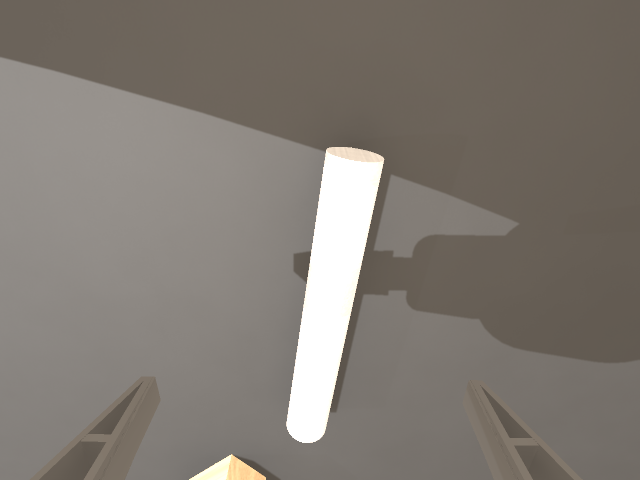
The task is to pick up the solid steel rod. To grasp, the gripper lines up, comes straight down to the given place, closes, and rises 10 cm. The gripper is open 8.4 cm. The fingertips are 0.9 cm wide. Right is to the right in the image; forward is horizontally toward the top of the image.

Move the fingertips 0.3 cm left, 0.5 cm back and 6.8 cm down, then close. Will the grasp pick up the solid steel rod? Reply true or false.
true

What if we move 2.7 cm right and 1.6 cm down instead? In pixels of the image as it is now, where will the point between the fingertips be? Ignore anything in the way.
[400, 347]

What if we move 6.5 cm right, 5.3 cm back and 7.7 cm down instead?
[439, 343]
